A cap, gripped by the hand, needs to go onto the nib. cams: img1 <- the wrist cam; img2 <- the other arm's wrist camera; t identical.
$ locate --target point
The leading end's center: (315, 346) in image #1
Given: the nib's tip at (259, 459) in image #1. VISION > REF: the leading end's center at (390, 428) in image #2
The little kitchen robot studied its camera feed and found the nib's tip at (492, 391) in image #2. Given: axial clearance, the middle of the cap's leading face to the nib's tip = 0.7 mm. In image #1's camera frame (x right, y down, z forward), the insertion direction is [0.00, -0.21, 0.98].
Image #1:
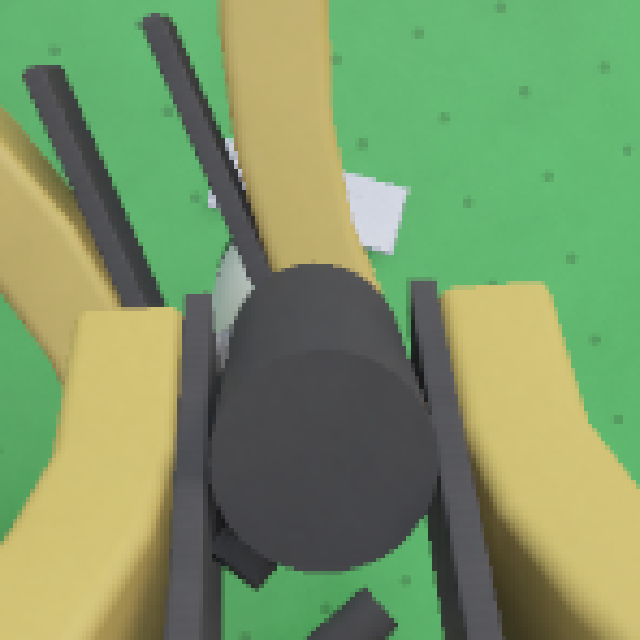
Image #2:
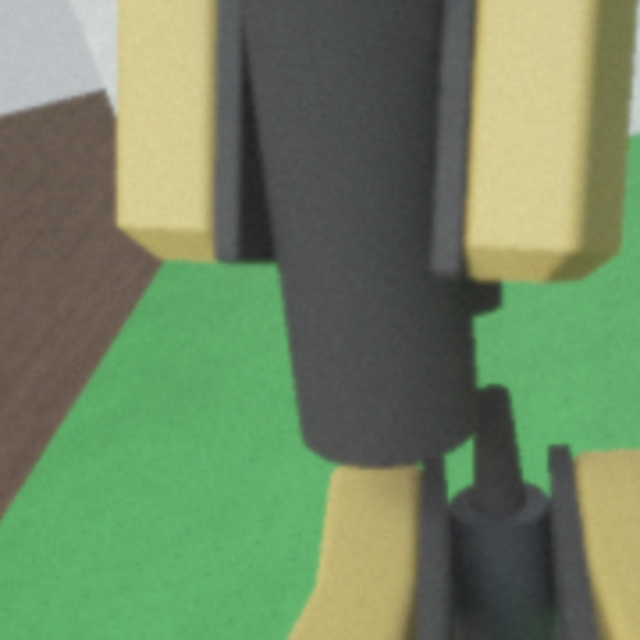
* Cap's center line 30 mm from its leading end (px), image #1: (321, 437)
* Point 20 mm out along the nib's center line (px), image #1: (254, 531)
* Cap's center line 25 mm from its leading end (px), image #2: (355, 74)
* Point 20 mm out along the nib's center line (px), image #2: (477, 127)
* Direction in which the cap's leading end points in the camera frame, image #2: [0.06, 0.85, 0.53]
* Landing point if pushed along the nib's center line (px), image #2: (391, 437)
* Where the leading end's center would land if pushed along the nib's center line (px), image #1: (314, 345)

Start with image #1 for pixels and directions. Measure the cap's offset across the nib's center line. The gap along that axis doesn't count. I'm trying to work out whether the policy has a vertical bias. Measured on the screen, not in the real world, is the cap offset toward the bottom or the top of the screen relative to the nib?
Top

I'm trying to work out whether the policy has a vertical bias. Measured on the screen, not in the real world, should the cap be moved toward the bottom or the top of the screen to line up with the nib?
Bottom

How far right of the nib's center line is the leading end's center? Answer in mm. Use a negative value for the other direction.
4.3

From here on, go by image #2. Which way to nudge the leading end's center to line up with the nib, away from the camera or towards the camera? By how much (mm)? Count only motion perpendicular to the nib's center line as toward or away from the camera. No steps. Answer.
Away, 6.3 mm

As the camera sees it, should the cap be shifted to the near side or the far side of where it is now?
the far side
